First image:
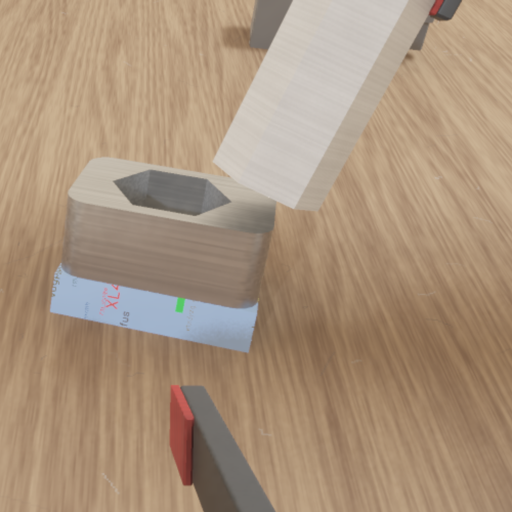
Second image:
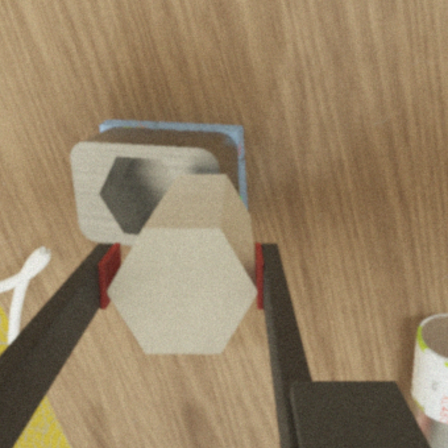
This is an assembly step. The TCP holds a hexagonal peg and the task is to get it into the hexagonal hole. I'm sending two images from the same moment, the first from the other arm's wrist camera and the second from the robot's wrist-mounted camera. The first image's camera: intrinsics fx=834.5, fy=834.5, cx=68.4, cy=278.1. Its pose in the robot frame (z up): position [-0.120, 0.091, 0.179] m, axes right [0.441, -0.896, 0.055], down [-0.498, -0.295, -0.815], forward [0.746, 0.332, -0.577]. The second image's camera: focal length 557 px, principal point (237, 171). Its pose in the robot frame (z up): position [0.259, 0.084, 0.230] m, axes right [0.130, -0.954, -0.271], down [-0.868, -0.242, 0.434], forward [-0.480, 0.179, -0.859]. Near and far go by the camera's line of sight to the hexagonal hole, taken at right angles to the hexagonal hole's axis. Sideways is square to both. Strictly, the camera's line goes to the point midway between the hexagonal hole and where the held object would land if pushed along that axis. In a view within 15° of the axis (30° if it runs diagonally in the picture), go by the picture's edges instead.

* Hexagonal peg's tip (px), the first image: (265, 186)
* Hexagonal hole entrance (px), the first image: (171, 191)
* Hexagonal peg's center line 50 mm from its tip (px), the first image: (340, 44)
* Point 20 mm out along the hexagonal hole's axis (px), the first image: (180, 136)
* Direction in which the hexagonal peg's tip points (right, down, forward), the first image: [-0.39, 0.85, 0.34]
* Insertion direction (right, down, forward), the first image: [-0.09, 0.88, 0.47]
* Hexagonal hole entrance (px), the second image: (142, 197)
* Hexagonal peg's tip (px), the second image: (202, 215)
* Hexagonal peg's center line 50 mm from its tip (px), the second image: (193, 251)
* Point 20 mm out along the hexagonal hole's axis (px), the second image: (120, 215)
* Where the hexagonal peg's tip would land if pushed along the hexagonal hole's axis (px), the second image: (209, 207)
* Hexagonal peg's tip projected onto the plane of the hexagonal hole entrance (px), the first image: (260, 208)

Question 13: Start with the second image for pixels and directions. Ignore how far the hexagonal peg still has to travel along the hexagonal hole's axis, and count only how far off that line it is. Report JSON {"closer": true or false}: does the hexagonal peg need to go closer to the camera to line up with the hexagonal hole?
{"closer": false}

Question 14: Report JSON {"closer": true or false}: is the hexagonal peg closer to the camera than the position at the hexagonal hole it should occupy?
{"closer": true}

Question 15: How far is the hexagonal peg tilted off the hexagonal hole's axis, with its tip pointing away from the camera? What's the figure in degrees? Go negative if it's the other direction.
18.6
